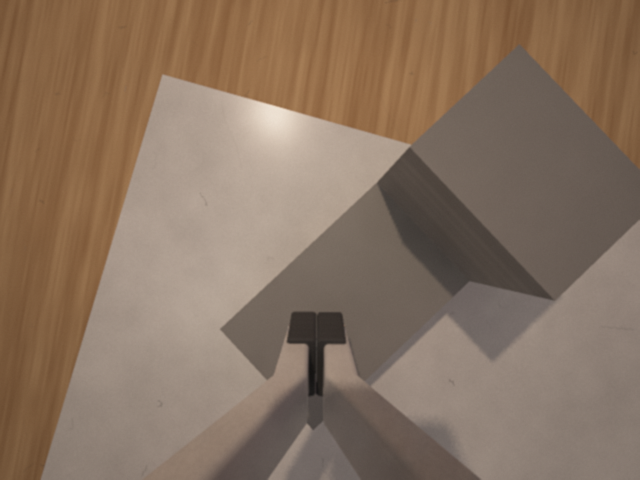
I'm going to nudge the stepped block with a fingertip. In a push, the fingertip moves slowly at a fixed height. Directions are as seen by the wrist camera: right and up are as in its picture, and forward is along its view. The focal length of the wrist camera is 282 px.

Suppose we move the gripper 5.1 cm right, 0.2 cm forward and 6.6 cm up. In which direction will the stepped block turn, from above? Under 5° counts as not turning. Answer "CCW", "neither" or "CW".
CW

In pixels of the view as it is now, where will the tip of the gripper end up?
(465, 144)

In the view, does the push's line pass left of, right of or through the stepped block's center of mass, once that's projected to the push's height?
Left of it
